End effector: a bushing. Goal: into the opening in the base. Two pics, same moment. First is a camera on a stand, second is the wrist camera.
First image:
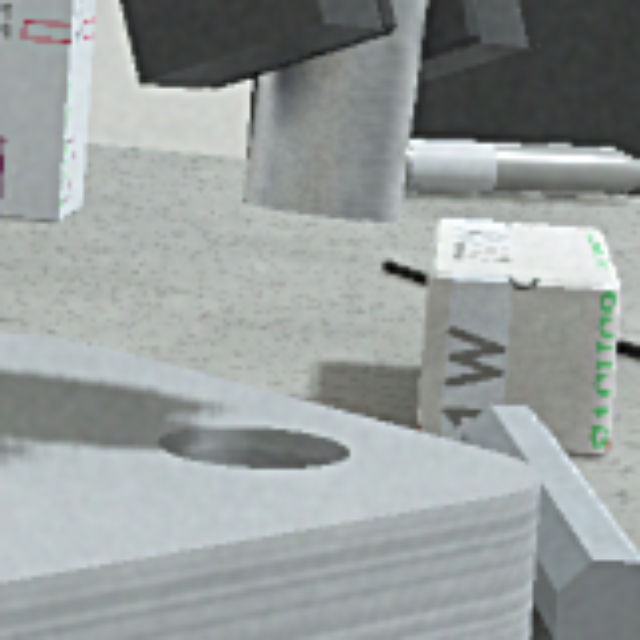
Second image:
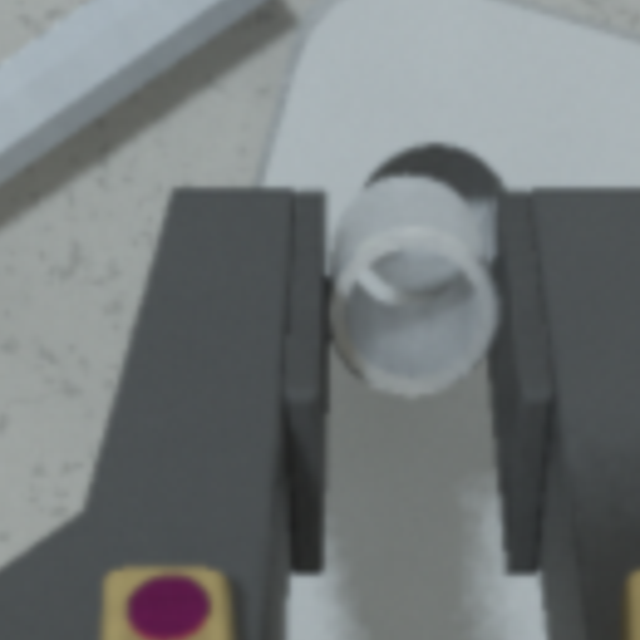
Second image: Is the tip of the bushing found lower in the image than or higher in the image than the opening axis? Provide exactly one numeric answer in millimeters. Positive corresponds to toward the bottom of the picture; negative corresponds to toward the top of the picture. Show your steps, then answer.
Tip at (406, 250), opening at (433, 222)
Gap along the axis ≈ 19.3 mm
Pushed straight in, it lands at (388, 200)
Its miss has a component of 22.9 px toward the top of the picture
Scale that way ≈ 9.95 px/mm
Offset = 22.9 / 9.95 = 2.3 mm
Final answer: -2.3

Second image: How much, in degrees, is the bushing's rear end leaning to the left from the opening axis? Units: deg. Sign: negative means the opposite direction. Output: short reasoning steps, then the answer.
Tip at (406, 250)
20 mm back along its center line: (412, 311)
If it were straight, that would be at (431, 318)
The difference has a component of 18.8 px to the left
At about 13.31 px/mm, that's 18.8 / 13.31 = 1.4 mm
Its rear end leans asin(1.4 / 20) = 4° that way, so its tip points to the right
Final answer: 4

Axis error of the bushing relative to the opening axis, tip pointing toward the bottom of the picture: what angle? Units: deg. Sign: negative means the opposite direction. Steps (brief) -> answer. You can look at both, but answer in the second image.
Tip at (406, 250)
20 mm back along its center line: (412, 311)
If it were straight, that would be at (431, 318)
The difference has a component of 6.8 px toward the top of the picture
At about 12.79 px/mm, that's 6.8 / 12.79 = 0.5 mm
Its rear end leans asin(0.5 / 20) = 1° that way, so its tip points toward the bottom of the picture
Final answer: 1

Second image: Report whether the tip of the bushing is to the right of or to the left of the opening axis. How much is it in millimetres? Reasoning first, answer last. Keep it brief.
Tip at (406, 250), opening at (433, 222)
Gap along the axis ≈ 19.3 mm
Pushed straight in, it lands at (388, 200)
Its miss has a component of 44.7 px to the left
Scale that way ≈ 10.15 px/mm
Offset = 44.7 / 10.15 = 4.4 mm
Final answer: 4.4 mm left

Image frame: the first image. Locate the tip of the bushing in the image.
(321, 210)

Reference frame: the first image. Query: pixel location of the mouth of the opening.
(254, 447)

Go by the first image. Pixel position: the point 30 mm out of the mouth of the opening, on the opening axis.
(279, 80)

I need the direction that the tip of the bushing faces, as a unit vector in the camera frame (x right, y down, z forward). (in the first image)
[-0.12, 0.99, -0.04]

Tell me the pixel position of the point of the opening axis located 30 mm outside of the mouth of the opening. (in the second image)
(472, 310)

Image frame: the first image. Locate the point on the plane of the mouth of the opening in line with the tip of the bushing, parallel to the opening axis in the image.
(305, 443)

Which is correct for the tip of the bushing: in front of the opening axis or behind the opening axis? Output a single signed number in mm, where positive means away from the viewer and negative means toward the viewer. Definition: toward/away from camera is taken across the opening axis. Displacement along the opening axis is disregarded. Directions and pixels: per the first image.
2.7

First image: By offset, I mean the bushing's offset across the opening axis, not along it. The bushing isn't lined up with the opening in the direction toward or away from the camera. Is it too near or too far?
Too far

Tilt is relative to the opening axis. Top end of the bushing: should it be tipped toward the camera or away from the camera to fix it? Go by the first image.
toward

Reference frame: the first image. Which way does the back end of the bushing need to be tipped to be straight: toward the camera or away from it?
The back end needs to be tipped toward the camera.
